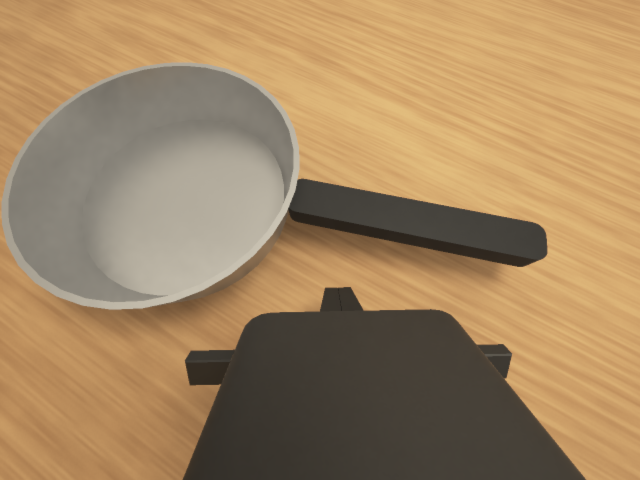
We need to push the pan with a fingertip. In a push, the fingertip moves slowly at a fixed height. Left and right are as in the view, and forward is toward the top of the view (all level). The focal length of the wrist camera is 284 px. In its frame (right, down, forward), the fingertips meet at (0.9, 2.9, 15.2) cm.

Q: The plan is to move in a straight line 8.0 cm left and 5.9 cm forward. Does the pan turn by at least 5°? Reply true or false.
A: false

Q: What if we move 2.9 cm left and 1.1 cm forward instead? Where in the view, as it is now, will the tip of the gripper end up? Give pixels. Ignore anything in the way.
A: (285, 273)
